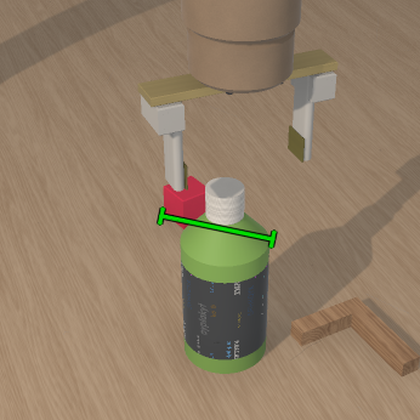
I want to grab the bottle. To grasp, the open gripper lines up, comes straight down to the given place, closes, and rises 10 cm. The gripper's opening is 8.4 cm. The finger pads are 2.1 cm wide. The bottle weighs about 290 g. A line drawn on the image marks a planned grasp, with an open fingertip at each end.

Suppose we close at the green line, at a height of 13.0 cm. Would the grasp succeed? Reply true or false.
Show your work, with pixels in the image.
Open fingertips: (161, 216) and (272, 239)
Way in: clear.
The fingers overlap it by 2.1 cm from their tips.
They meet a corner or a slope.
That's too steep for friction to hold.
Answer: false
